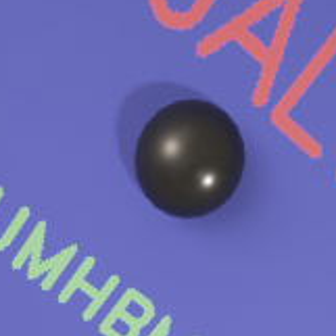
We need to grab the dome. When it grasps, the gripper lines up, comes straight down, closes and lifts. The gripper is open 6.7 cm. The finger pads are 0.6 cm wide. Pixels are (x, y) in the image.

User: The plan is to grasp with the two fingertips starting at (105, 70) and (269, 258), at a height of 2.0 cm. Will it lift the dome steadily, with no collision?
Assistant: No.
